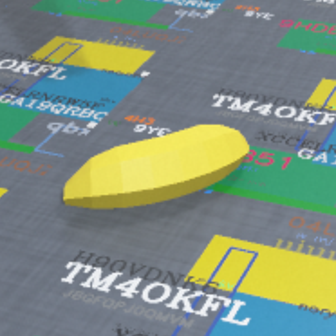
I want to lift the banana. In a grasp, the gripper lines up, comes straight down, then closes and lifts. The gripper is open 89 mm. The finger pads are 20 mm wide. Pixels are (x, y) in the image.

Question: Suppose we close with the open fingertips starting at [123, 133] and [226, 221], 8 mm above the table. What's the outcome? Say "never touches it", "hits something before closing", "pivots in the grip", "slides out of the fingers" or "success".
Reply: success
